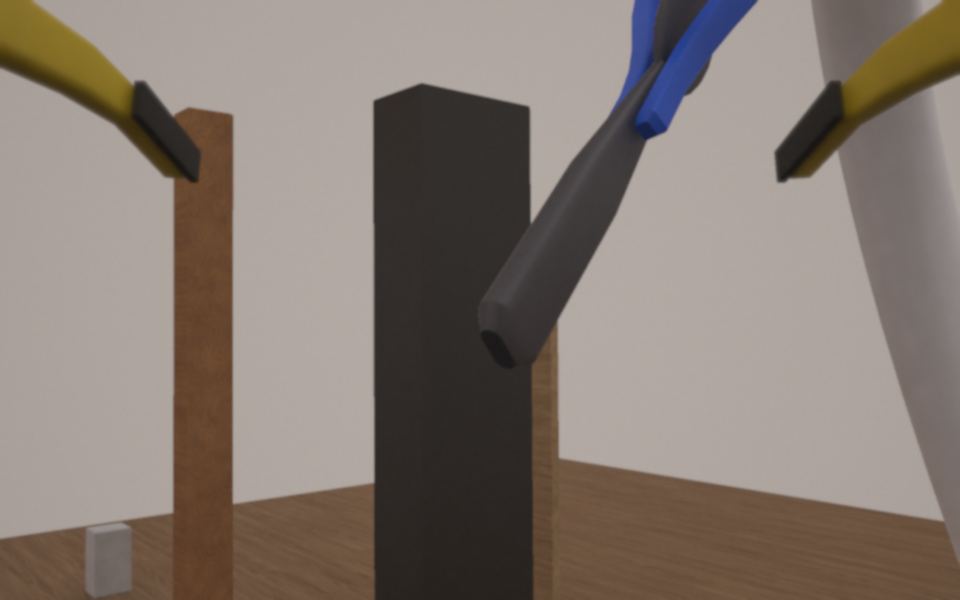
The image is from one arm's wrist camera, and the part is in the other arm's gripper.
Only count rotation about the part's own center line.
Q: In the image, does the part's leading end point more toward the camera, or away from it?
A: toward

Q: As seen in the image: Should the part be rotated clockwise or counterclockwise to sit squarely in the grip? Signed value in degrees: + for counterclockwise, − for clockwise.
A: 15.3

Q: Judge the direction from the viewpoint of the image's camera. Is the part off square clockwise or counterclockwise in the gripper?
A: clockwise

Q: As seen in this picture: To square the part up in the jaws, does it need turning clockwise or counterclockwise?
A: counterclockwise

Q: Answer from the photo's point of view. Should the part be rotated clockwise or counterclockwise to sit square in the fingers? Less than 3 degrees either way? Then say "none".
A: counterclockwise
